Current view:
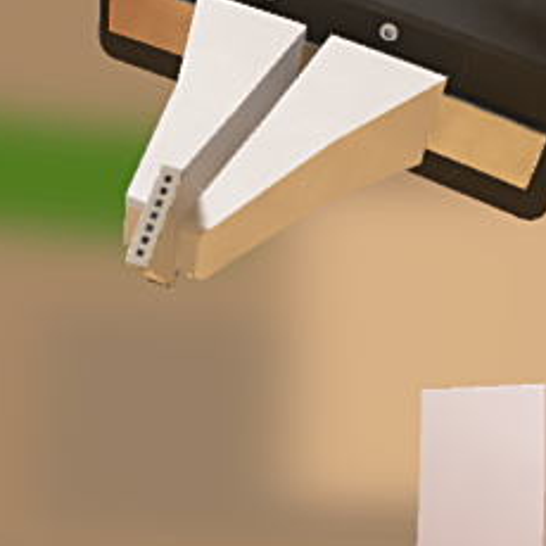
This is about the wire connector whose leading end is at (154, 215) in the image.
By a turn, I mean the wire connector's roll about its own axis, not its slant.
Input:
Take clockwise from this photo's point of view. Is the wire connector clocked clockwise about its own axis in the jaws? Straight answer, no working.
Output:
no

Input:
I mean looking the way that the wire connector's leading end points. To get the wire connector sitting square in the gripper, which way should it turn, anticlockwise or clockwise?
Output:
anticlockwise
